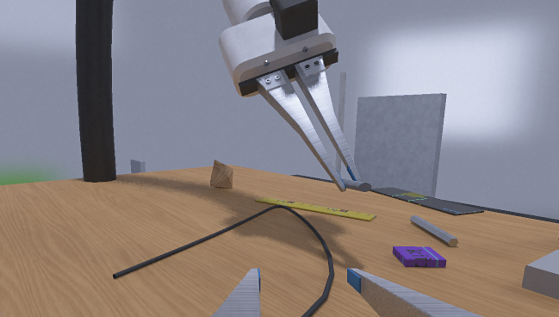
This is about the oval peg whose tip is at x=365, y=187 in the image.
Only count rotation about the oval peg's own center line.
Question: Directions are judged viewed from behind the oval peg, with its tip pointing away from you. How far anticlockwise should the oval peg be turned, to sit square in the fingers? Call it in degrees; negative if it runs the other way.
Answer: -17

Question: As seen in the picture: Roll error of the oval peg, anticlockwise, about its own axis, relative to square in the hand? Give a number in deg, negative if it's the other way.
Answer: -17
